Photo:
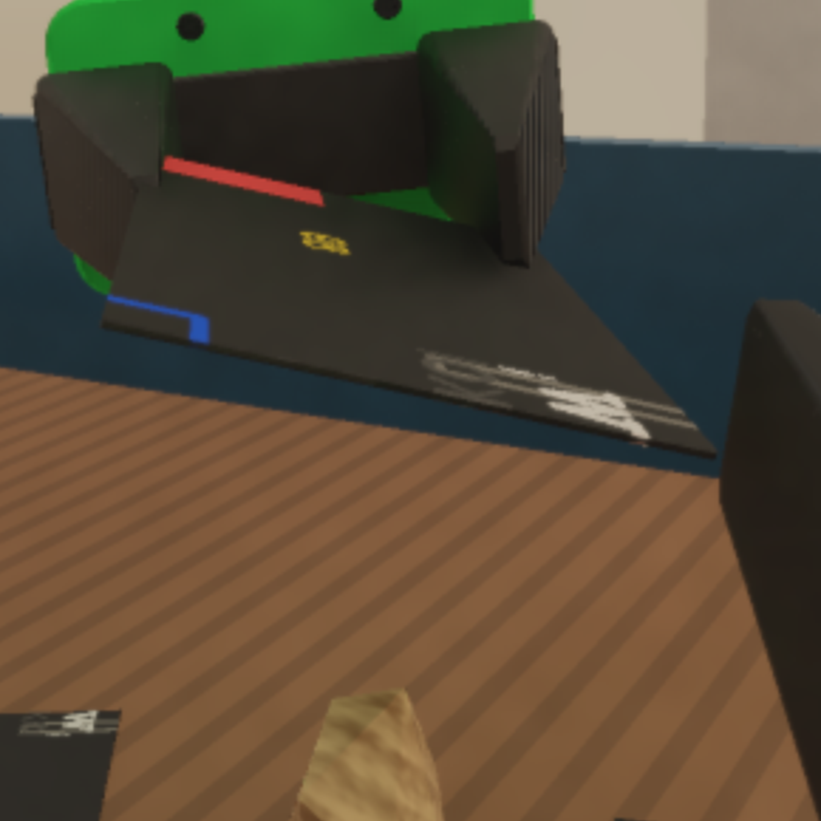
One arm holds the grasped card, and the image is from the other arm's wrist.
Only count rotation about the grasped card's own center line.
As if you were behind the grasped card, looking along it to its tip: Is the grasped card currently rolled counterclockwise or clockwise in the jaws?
Counterclockwise
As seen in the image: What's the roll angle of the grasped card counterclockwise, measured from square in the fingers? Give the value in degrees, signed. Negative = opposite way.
-19
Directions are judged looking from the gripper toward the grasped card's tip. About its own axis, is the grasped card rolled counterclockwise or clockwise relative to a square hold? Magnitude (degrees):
19° counterclockwise
